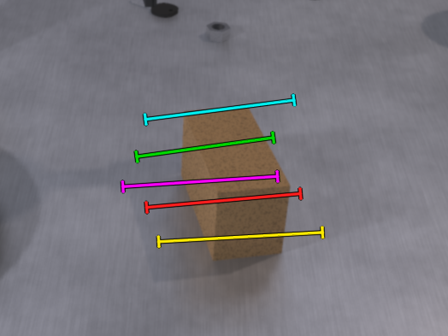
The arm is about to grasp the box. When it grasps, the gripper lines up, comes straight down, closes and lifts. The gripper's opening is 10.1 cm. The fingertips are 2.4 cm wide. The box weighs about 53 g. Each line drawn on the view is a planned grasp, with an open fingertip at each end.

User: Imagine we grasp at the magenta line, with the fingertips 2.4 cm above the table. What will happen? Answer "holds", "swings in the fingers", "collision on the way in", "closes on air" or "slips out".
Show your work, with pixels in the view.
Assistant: Open fingertips: [122, 186] and [277, 176]
Way in: clear.
The fingers overlap it by 2.7 cm from their tips.
Width at the pads: 4.3 cm
Once gripped, the pads press on it head-on.
Weight: about 53 g
Center of mass: [231, 179], 0.3 cm horizontally from the middle of where it's gripped
The pads can hold that.
Answer: holds
